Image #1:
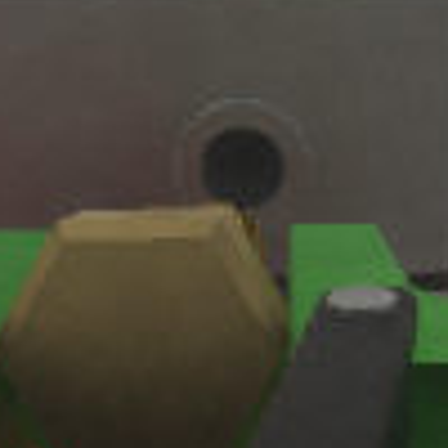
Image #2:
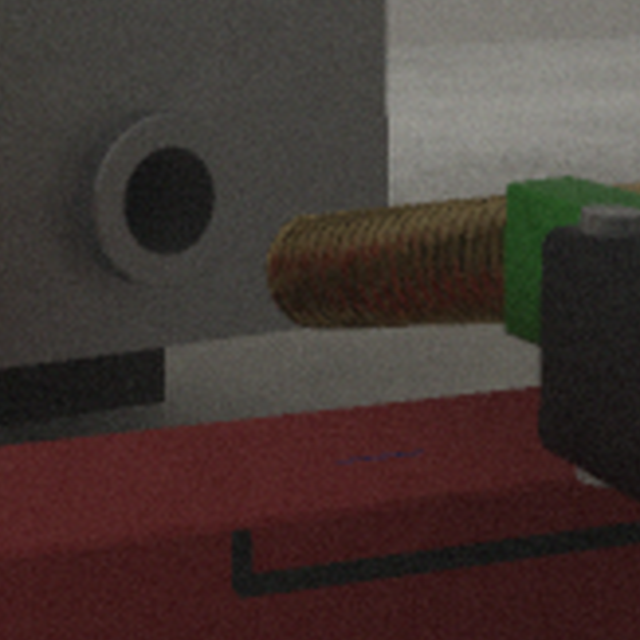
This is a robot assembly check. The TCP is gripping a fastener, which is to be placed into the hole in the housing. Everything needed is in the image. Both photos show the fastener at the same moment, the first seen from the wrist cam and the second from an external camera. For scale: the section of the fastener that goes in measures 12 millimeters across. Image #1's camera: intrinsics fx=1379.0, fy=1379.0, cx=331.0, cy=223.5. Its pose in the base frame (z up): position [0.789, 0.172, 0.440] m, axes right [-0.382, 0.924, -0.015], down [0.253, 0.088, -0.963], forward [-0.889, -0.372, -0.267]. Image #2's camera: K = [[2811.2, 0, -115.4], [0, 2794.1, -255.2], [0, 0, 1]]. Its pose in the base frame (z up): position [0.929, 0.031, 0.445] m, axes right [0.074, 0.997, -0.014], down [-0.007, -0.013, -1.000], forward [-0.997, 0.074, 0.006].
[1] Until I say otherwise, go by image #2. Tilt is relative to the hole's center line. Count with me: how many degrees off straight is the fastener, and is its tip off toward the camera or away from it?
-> 3 degrees, away from the camera.
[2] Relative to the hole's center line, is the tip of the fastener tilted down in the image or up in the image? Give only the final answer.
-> Down
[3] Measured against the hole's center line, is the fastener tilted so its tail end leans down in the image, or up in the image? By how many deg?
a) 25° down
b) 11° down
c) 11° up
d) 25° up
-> c
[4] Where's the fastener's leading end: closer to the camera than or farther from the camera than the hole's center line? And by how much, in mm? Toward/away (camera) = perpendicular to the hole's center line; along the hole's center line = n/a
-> Closer, 0.7 mm
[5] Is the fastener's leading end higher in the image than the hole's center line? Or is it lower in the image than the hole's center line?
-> Lower
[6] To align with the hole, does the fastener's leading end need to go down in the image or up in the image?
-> Up
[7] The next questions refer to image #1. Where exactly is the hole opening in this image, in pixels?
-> (242, 168)
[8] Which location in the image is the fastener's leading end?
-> (219, 249)
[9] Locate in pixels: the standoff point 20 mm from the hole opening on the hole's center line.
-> (236, 204)
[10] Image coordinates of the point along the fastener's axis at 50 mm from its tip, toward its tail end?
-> (181, 303)
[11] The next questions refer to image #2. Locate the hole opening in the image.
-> (169, 201)
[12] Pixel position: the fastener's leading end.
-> (310, 272)
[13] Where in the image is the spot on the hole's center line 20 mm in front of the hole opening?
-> (275, 225)
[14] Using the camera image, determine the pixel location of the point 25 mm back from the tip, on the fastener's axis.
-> (464, 261)
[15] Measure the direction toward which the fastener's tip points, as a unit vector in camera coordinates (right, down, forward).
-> [-0.45, 0.21, 0.87]
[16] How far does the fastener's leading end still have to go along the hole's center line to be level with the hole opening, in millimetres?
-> 28.6 mm
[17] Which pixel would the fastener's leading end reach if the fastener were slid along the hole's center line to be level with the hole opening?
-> (156, 233)
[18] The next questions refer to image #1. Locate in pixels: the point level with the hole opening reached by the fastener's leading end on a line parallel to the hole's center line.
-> (230, 192)
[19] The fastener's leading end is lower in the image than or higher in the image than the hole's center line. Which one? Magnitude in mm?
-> Lower, 3.5 mm
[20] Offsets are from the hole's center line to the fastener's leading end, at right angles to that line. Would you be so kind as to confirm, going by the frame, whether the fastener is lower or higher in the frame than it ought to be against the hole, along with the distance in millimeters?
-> Lower, 3.5 mm
